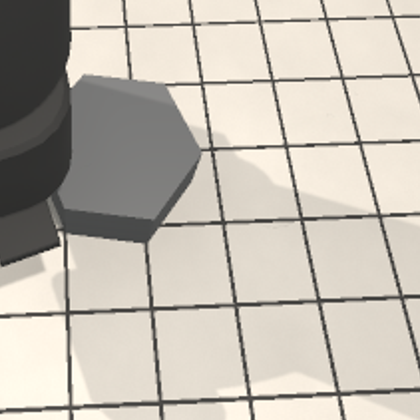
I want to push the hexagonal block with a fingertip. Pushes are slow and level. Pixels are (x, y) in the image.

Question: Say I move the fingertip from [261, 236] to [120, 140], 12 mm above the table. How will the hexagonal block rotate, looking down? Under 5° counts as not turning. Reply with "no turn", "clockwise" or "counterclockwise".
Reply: counterclockwise

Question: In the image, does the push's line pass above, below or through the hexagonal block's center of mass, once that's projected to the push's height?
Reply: Above it

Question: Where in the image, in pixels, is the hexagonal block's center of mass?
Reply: [115, 158]

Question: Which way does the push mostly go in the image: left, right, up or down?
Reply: left
